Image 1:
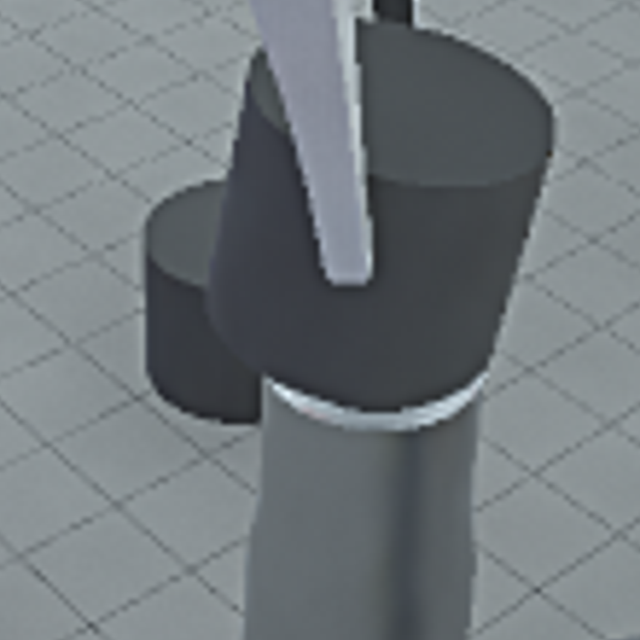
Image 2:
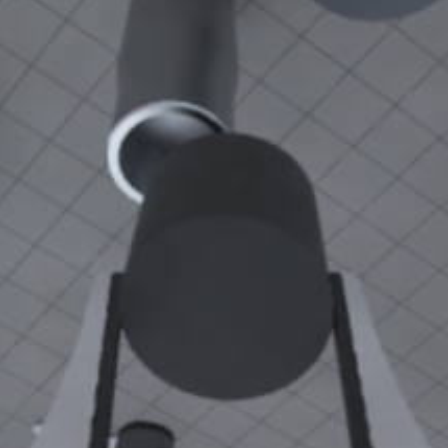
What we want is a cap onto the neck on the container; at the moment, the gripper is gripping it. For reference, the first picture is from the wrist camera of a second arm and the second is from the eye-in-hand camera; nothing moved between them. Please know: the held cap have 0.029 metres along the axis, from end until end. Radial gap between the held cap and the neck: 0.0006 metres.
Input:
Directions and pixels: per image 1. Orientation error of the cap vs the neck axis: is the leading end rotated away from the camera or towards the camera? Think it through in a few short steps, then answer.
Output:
Leading end at [350, 316]
20 mm back along its center line: [387, 166]
If it were straight, that would be at [357, 166]
The difference has a component of 3.0 px away from the camera
At about 5.24 px/mm, that's 3.0 / 5.24 = 0.6 mm
Its back end leans asin(0.6 / 20) = 2° that way, so its leading end points towards the camera
Final answer: Towards
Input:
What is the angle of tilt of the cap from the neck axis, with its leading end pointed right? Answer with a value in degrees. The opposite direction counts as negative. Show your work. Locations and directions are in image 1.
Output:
Leading end at [350, 316]
20 mm back along its center line: [387, 166]
If it were straight, that would be at [357, 166]
The difference has a component of 29.3 px right
At about 9.46 px/mm, that's 29.3 / 9.46 = 3.1 mm
Its back end leans asin(3.1 / 20) = 9° that way, so its leading end points left
Final answer: -9
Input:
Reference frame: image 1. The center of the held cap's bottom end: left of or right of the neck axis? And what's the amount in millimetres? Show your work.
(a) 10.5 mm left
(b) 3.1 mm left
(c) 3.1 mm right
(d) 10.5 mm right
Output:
Leading end at [350, 316], neck at [375, 353]
Gap along the axis ≈ 14.1 mm
Pushed straight on, it lands at [345, 412]
Its miss has a component of 26.5 px left
Scale that way ≈ 8.51 px/mm
Offset = 26.5 / 8.51 = 3.1 mm
Final answer: b
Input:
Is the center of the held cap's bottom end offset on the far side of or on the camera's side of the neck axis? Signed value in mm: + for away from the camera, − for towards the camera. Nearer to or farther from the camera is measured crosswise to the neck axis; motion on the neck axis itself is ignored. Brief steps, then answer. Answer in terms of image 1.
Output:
Image 1: leading end at [350, 316], neck at [375, 353]
Image 2: leading end at [229, 212], neck at [171, 159]
Let g be the gap along the axis, d the offset away from image 1's camera, and s the offset to the right in image 1
s ≈ -3.1 mm
In image 1 it looks 4.0 mm out along the axis: 0.78 g + 0.63 d + 0.01 s = 4.0
In image 2 it looks 11.6 mm across the axis (right is positive): -0.98 d - 0.2 s = 11.6
Solving: g = 14.2 mm, d = -11.2 mm
Final answer: -11.2
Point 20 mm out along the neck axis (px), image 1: [383, 216]
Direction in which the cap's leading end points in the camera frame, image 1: [-0.13, 0.84, 0.52]
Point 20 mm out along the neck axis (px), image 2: [166, 225]
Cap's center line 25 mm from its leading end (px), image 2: [225, 296]
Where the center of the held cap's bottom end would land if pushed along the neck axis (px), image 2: [227, 166]
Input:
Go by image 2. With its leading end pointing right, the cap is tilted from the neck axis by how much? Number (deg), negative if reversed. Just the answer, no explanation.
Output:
+3
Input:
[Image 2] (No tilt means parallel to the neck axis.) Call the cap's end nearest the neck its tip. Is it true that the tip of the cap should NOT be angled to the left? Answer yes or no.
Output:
no
